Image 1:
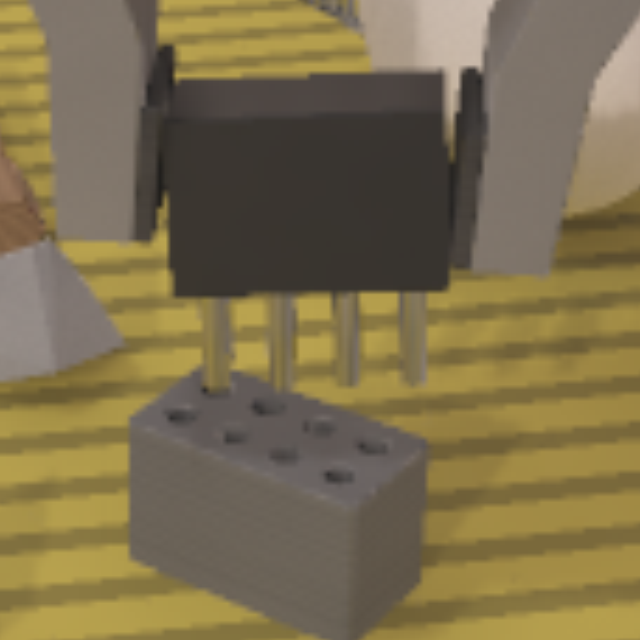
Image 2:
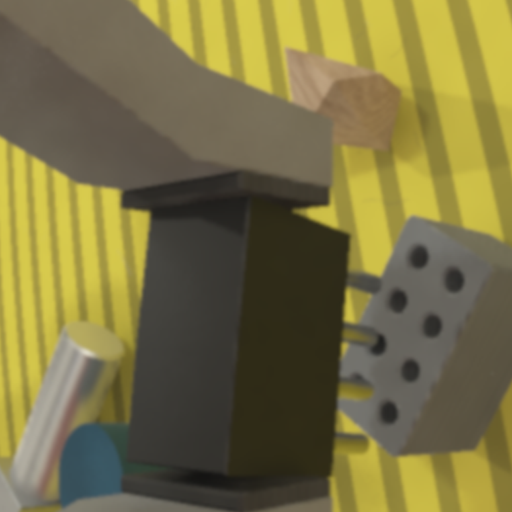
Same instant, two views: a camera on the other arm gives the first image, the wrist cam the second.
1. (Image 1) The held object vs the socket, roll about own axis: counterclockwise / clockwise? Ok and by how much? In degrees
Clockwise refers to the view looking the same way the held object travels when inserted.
Counterclockwise, 30°

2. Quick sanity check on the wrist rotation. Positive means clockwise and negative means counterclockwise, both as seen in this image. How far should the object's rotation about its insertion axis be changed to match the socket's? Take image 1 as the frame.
30°

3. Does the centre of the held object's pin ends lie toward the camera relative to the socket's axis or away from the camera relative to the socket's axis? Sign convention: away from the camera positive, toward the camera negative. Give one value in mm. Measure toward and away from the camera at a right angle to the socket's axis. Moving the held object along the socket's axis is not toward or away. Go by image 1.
-2.7

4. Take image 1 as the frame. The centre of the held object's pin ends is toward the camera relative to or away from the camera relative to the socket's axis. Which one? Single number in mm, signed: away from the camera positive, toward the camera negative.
-2.7

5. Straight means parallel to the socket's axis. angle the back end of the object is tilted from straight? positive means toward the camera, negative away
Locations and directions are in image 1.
-9°

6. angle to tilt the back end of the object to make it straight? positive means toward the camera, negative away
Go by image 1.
+9°

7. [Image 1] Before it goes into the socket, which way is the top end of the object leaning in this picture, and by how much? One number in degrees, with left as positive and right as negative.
4°
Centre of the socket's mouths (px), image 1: (277,429)
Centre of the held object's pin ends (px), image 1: (316,370)
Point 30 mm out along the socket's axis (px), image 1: (283,220)
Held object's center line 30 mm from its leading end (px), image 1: (307,138)
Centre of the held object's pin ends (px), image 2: (344,363)
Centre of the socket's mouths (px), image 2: (402,335)
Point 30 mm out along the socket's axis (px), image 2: (263,324)
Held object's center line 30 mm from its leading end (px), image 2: (213,338)
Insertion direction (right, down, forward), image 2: [0.66, 0.05, 0.75]
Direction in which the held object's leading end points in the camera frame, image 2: [0.54, 0.12, 0.83]
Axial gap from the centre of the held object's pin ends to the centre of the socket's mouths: 10.6 mm
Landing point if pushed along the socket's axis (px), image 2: (388,365)
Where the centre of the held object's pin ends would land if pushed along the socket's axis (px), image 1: (313,442)

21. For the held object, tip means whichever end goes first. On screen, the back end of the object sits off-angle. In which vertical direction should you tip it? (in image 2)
Down

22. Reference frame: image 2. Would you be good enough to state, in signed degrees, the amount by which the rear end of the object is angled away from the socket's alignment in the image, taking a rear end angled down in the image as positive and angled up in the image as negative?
-5°
